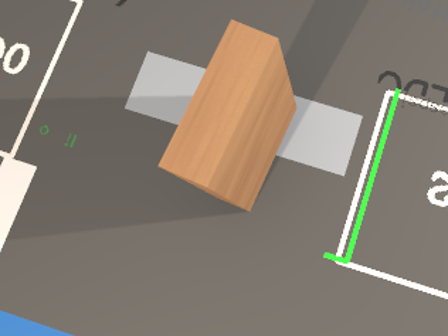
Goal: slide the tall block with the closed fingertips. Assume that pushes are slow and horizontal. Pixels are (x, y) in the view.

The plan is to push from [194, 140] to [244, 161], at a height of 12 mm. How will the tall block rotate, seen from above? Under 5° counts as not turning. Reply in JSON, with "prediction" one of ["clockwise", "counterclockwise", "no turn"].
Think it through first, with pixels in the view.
In the view, it goes mostly right.
The center of mass is at [242, 130]. Projected to the push's height, it's at [253, 147].
The push's line passes below the center of mass.
Pushing right, below the center of mass, turns it counterclockwise.
Answer: {"prediction": "counterclockwise"}
